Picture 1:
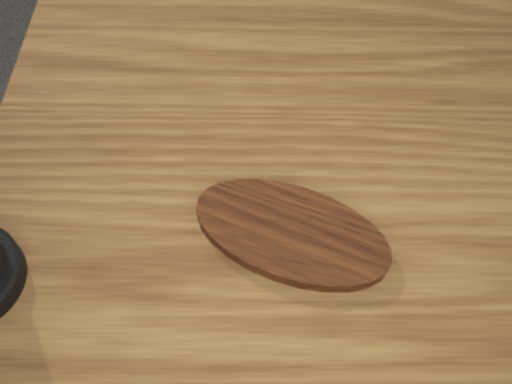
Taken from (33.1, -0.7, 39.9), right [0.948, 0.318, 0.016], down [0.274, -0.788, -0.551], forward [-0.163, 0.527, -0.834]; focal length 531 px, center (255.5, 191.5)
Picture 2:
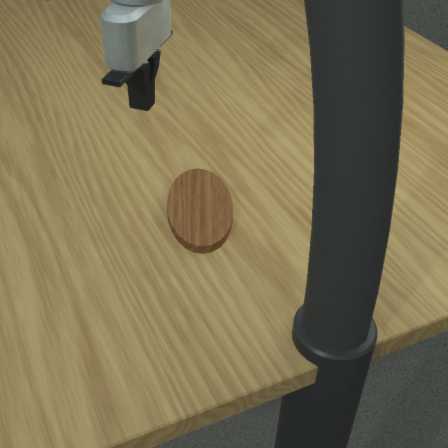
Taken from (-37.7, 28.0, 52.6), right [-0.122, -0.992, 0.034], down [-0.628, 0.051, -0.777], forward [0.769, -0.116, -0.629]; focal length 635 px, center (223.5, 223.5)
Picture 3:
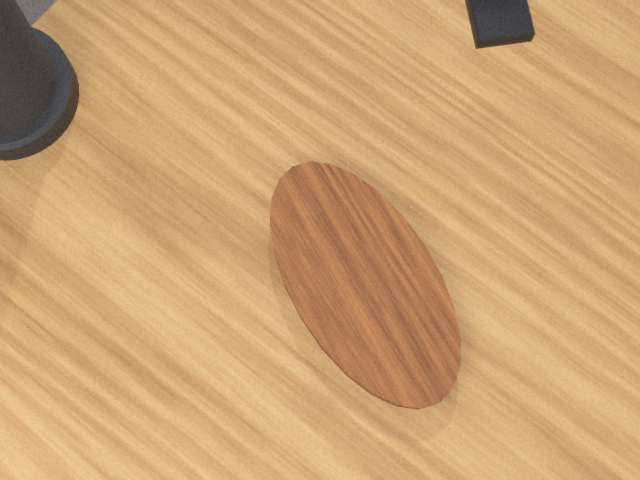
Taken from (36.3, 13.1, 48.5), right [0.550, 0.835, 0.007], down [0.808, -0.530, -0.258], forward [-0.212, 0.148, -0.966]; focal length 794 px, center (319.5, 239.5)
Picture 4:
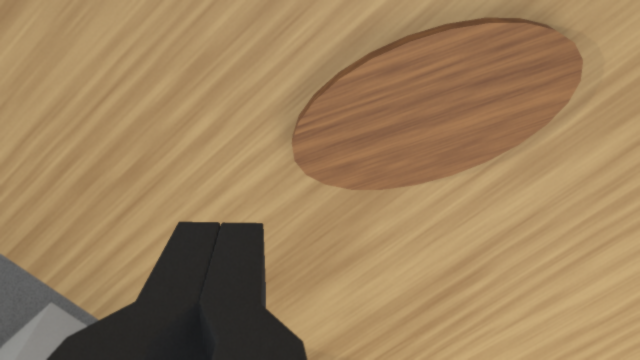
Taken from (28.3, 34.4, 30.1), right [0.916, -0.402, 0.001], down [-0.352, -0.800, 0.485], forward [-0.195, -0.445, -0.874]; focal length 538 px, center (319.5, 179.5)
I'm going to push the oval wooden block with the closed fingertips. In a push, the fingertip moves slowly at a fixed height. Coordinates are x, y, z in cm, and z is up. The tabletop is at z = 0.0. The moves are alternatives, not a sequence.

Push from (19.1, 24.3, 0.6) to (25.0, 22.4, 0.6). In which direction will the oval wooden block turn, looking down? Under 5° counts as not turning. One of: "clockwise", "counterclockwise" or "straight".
straight

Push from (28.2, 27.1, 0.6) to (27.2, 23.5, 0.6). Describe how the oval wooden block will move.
It slides, and turns counterclockwise by about 20° (seen from above).

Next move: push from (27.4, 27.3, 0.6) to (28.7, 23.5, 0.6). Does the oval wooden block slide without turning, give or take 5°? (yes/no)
yes

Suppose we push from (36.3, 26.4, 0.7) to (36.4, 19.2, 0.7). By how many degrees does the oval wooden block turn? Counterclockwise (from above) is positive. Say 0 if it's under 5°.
-30

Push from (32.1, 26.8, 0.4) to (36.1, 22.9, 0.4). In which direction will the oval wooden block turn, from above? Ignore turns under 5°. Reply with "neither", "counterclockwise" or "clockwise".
clockwise

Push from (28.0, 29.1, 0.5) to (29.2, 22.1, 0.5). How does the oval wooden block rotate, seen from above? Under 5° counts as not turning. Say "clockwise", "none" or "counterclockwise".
none
